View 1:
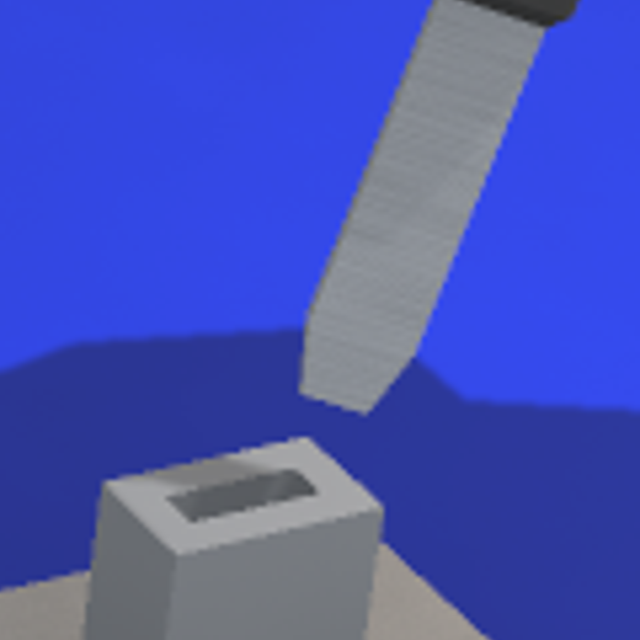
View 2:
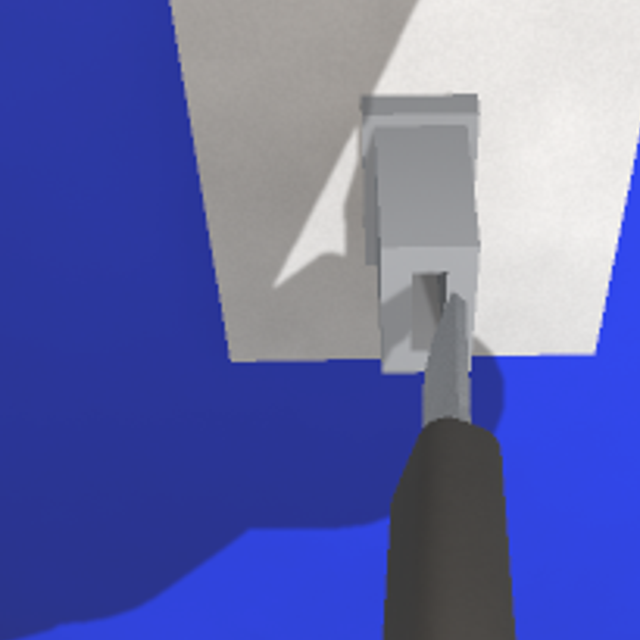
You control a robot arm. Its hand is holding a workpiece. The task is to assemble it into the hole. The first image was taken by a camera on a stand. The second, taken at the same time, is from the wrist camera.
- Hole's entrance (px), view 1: (243, 494)
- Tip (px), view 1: (333, 403)
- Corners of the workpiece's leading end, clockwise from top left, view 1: (299, 391), (364, 411), (366, 414), (301, 394)
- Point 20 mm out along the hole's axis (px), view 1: (265, 330)
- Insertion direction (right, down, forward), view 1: [-0.11, 0.93, 0.36]
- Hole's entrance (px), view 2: (428, 313)
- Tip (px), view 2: (444, 316)
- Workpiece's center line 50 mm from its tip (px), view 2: (445, 488)
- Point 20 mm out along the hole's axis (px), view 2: (435, 406)
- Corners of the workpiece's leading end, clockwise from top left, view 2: (451, 291), (456, 293), (437, 340), (432, 338)
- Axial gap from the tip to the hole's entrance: 1.0 cm
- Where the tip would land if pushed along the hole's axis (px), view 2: (440, 268)
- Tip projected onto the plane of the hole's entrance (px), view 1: (321, 486)
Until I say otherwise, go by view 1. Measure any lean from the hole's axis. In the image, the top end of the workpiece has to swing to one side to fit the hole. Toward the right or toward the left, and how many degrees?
Toward the left, 14°
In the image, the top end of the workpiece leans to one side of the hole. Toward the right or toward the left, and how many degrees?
Toward the right, 14°
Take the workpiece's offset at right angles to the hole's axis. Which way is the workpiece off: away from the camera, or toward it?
away
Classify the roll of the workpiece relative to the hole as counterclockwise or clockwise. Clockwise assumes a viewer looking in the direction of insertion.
Clockwise
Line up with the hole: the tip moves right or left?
Left
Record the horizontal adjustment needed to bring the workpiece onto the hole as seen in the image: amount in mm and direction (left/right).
8 mm left
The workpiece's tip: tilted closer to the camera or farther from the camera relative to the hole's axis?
Closer
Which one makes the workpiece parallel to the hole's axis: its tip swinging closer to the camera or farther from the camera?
Farther
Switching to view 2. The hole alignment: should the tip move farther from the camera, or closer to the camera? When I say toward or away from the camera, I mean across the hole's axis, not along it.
Farther
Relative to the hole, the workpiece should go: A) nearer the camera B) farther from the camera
B
